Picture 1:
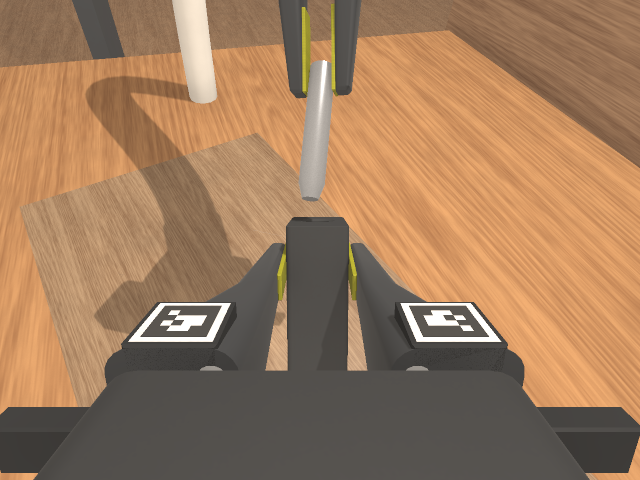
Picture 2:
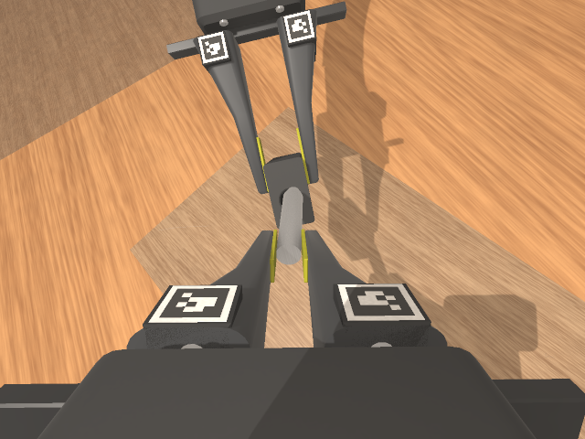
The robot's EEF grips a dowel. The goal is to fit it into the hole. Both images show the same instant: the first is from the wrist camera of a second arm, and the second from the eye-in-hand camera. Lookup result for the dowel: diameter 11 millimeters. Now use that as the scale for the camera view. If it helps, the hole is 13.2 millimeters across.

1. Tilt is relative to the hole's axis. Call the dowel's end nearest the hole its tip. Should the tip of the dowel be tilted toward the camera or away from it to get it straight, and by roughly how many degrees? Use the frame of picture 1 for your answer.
Away from the camera, 18°
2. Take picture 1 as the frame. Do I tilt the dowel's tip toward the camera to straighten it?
No.
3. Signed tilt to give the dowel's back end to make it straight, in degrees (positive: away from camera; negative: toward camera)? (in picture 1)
-18°
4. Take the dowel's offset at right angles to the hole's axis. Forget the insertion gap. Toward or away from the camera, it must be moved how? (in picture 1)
Away from the camera
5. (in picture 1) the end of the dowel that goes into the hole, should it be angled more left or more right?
right
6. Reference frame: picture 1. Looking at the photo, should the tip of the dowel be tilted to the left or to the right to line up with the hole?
To the right.
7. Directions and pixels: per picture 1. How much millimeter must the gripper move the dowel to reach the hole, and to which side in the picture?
3 mm to the right
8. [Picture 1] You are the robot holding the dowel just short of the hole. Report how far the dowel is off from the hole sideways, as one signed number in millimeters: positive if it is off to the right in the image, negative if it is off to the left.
-3 mm
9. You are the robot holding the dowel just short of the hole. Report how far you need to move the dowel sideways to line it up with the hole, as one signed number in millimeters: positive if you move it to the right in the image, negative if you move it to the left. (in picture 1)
+3 mm
